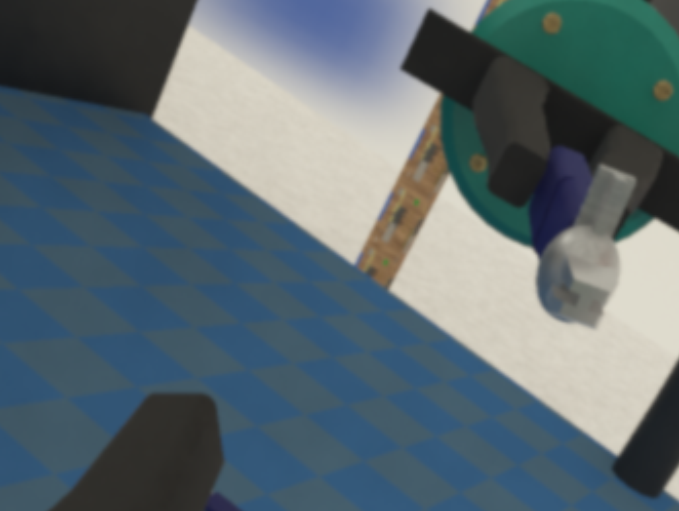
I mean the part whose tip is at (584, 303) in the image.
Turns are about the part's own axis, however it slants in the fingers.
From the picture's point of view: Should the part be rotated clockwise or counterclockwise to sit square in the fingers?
clockwise

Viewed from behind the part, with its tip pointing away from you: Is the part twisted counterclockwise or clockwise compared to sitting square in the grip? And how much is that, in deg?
clockwise, 8.1°

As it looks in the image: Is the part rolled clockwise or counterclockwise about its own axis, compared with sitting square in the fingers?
counterclockwise
